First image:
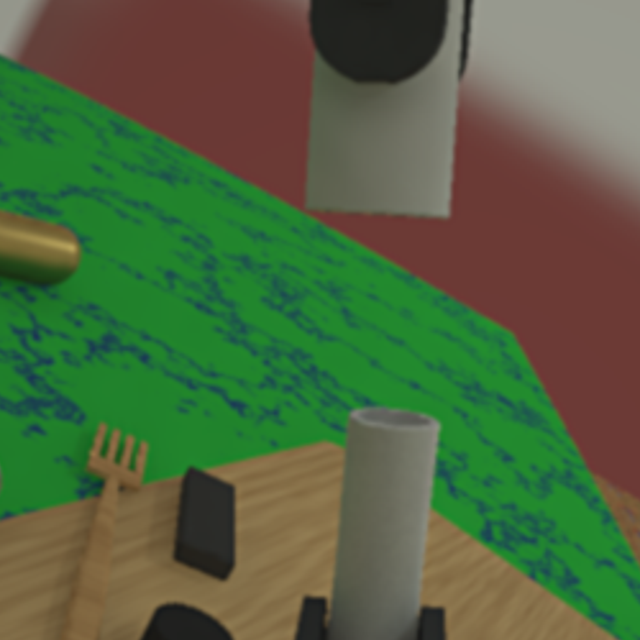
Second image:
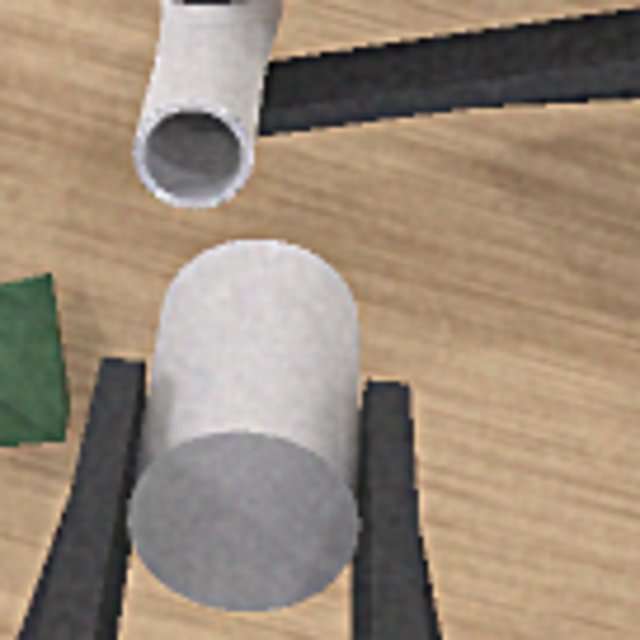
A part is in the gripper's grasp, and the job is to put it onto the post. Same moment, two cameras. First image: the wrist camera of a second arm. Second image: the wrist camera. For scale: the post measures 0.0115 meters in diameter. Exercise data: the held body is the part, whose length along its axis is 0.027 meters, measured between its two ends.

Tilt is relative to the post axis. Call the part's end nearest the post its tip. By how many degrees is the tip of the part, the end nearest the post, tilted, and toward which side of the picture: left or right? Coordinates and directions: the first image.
3° to the right

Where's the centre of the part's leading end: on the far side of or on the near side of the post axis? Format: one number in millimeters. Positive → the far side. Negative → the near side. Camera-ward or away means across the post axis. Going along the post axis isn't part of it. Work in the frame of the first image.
-7.0

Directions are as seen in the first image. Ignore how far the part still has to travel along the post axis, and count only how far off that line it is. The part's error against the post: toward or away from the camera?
Toward

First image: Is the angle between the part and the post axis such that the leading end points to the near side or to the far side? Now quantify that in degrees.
0°

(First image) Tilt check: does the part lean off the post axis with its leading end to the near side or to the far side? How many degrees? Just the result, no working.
0°
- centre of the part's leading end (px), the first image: (376, 214)
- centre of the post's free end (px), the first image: (393, 417)
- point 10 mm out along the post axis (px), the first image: (402, 339)
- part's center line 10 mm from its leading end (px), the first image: (382, 128)
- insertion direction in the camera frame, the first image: [-0.11, 0.95, 0.29]
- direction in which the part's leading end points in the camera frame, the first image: [-0.07, 0.95, 0.29]
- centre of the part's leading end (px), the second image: (259, 323)
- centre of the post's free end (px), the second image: (192, 155)
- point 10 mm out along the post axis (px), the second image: (183, 201)
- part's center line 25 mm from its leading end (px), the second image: (244, 510)
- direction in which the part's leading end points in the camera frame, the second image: [-0.02, -0.49, 0.87]
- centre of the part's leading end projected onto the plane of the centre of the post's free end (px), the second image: (272, 193)
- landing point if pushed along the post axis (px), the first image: (355, 426)
